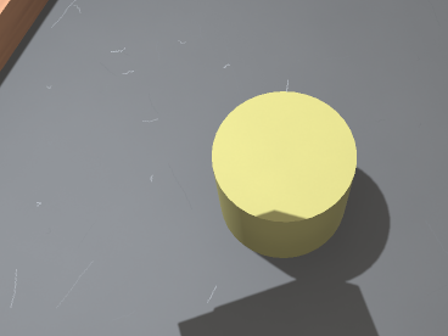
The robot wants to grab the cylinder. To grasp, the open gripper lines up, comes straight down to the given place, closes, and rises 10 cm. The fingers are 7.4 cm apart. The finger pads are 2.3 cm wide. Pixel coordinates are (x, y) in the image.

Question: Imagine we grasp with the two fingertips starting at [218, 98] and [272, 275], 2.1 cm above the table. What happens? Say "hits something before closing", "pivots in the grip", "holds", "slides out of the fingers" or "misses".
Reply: holds
